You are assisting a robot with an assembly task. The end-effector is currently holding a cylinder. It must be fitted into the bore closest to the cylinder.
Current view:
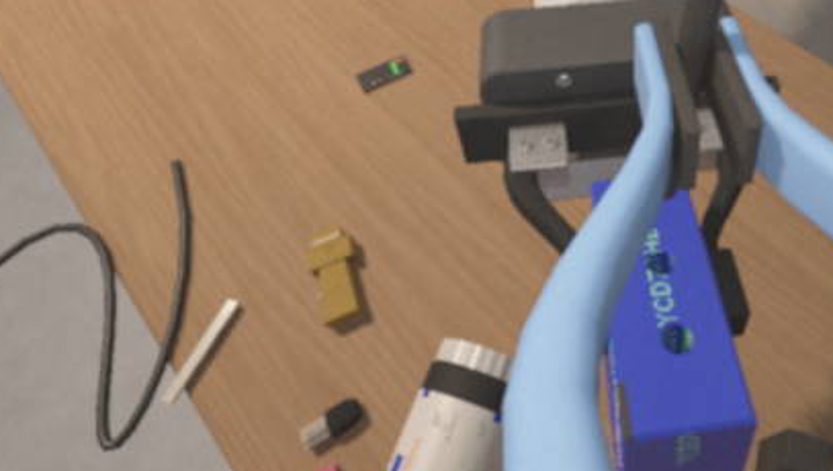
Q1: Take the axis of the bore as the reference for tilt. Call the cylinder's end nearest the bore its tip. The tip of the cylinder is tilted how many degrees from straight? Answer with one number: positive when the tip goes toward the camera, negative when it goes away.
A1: -3.4°
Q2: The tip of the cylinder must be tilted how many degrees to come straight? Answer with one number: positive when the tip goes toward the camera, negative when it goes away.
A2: +3.4°
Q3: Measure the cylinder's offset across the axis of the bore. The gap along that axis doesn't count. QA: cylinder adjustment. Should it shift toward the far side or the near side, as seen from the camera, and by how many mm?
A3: Far side, 3 mm
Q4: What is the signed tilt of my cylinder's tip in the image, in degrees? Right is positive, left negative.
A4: -5.7°
